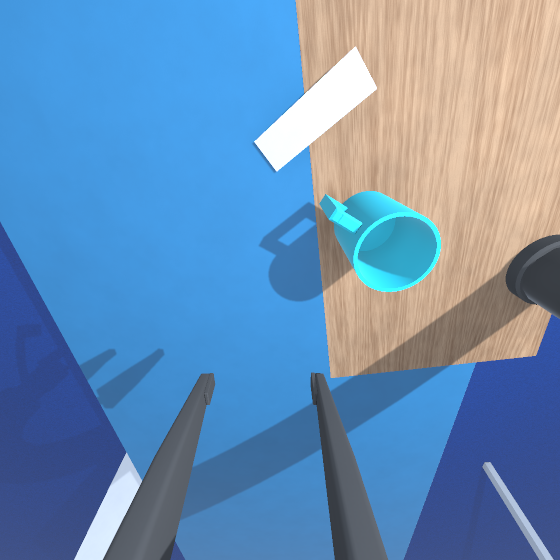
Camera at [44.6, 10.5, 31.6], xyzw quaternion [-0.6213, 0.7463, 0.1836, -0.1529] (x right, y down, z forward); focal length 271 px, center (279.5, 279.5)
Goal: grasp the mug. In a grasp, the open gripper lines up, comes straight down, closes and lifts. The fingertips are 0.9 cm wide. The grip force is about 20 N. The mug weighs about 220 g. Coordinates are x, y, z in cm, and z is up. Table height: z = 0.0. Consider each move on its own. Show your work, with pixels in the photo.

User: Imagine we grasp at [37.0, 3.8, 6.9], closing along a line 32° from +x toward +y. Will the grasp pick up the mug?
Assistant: Open fingertips: [349, 192] and [382, 235]
Their height above the table: 6.9 cm
Way in: clear.
The fingers overlap it by 2.9 cm from their tips.
Width at the pads: 0.3 cm
Once gripped, the pads press on it about 5° from head-on.
Weight: about 220 g
Center of mass: [371, 231], 2.9 cm horizontally from the middle of where it's gripped
The pads can hold that.
Answer: Yes.

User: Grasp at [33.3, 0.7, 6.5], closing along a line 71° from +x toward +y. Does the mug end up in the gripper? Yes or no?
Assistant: Open fingertips: [372, 241] and [424, 249]
Their height above the table: 6.5 cm
Way in: clear.
The fingers overlap it by 3.3 cm from their tips.
Width at the pads: 0.4 cm
Once gripped, the pads press on it about 5° from head-on.
Weight: about 220 g
Center of mass: [371, 231], 4.1 cm horizontally from the middle of where it's gripped
The pads can hold that.
Answer: Yes

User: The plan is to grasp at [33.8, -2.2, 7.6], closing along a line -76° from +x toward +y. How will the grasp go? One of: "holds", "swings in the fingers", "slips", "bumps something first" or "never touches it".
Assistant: Open fingertips: [406, 250] and [465, 227]
Their height above the table: 7.6 cm
Way in: clear.
The fingers overlap it by 2.2 cm from their tips.
Width at the pads: 0.5 cm
Once gripped, the pads press on it head-on.
Weight: about 220 g
Center of mass: [371, 231], 4.1 cm horizontally from the middle of where it's gripped
The pads can hold that.
Answer: holds
